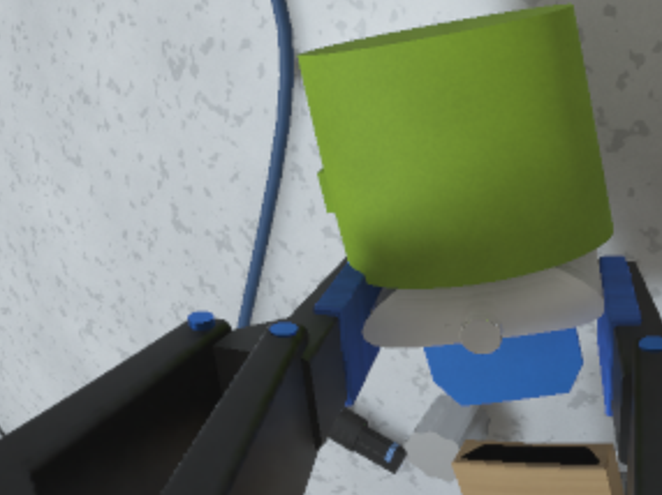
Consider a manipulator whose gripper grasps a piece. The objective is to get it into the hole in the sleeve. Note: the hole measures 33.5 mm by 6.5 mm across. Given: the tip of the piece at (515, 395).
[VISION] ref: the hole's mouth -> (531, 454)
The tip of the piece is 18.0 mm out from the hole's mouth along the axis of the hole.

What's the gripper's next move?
Turn the piece 14° clockwise, as seen from its rear end. Then guide it straight in.
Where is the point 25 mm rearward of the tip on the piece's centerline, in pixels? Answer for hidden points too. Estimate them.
(491, 300)
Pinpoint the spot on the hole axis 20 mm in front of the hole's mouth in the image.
(513, 388)
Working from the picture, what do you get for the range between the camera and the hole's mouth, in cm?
17.6 cm
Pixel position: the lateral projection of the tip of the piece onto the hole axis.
(515, 395)
